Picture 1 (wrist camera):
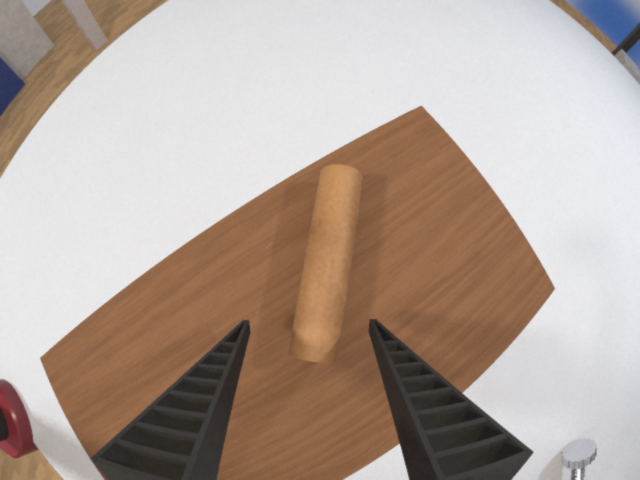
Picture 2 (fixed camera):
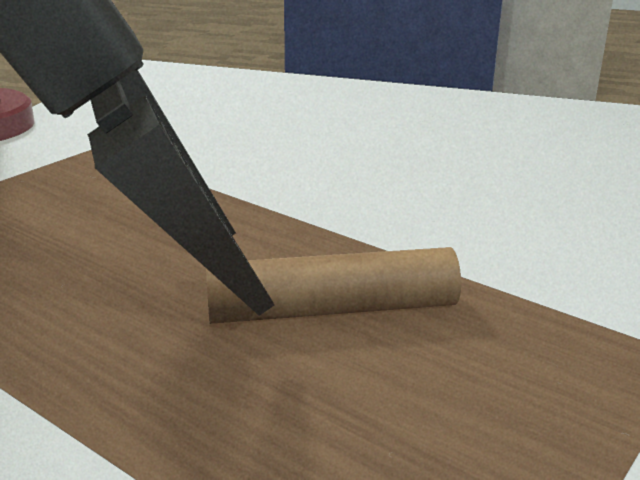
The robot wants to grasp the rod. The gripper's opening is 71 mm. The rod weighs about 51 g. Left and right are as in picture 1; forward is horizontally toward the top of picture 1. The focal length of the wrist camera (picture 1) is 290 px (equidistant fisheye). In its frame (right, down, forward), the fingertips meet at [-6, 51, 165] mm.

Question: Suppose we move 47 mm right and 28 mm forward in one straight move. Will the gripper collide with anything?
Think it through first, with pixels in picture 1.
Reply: Path of the gripper's tip: [309, 327] to [386, 279]
Height above the table: 24 mm to 24 mm
After 34 mm, a finger hits the rod at [299, 305].
Answer: Yes.

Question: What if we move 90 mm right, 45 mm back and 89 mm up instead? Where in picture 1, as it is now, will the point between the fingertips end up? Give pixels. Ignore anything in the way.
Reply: [544, 429]
